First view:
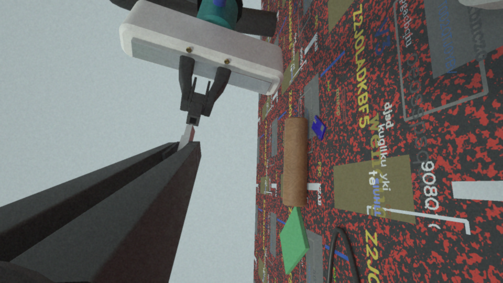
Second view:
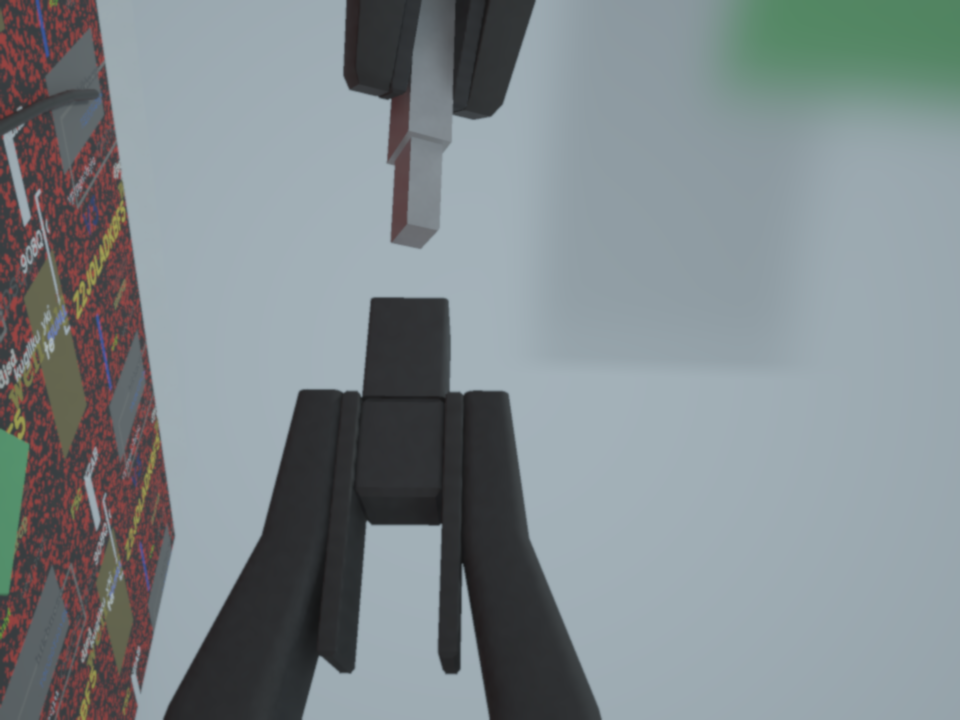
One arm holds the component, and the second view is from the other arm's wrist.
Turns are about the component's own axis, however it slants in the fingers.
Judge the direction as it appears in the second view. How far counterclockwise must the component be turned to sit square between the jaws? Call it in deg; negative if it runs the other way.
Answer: 3.6
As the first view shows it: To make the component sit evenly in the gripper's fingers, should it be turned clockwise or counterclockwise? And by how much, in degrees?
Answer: Clockwise, 3.6°
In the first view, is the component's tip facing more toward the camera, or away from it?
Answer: Away
